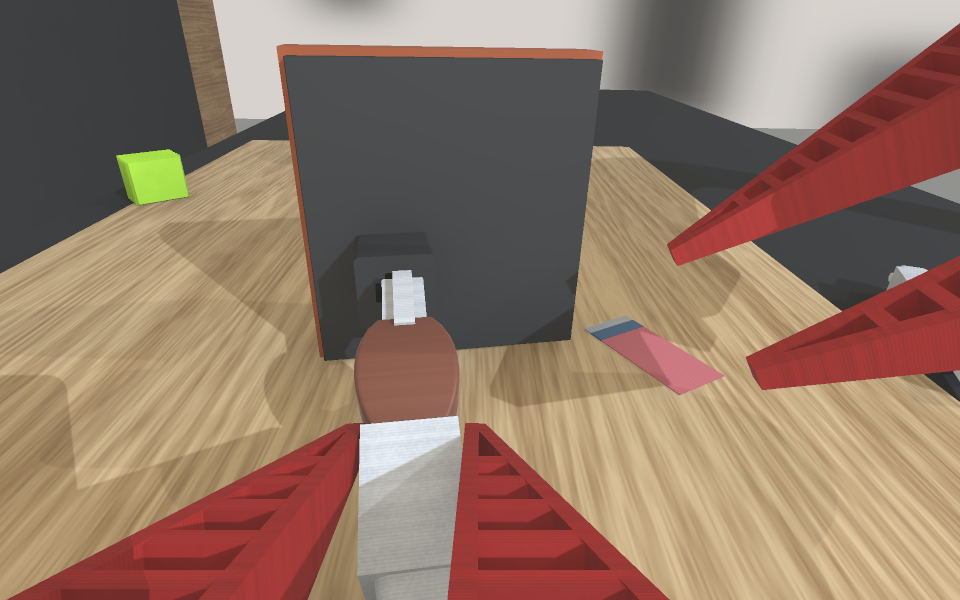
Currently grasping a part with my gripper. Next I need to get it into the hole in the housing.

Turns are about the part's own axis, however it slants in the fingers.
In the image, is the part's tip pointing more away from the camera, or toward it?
away
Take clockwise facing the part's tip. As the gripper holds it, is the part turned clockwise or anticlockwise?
anticlockwise
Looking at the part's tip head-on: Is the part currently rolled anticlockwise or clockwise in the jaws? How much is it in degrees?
anticlockwise, 3°
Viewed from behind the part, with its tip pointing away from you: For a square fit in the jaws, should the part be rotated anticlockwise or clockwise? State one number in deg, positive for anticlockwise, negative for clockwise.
+3
